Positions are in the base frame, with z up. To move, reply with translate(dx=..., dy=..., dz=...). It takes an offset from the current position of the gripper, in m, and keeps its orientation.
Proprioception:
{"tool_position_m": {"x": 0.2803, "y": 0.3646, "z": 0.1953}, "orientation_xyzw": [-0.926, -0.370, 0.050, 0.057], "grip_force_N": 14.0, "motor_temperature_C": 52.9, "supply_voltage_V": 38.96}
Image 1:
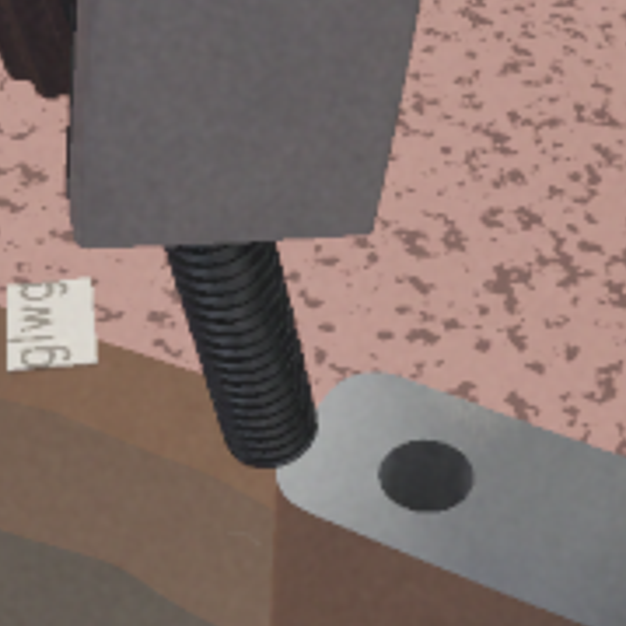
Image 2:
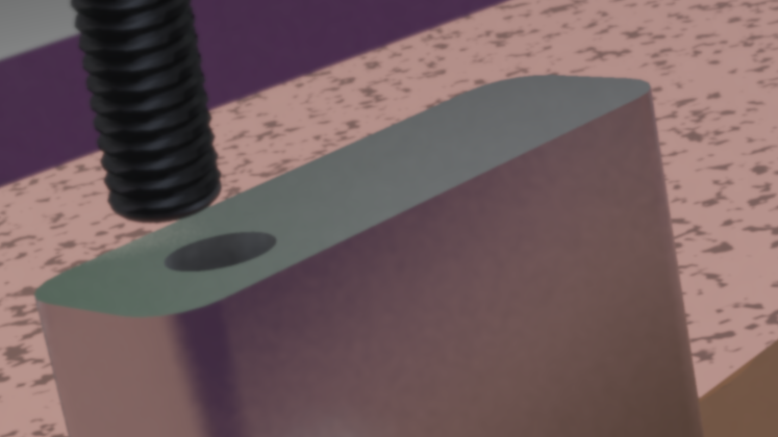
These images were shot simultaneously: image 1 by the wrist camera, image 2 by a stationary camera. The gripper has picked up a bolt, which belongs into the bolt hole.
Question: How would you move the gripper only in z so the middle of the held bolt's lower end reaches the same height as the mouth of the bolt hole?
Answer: translate(dx=0.0000, dy=0.0000, dz=-0.0108)
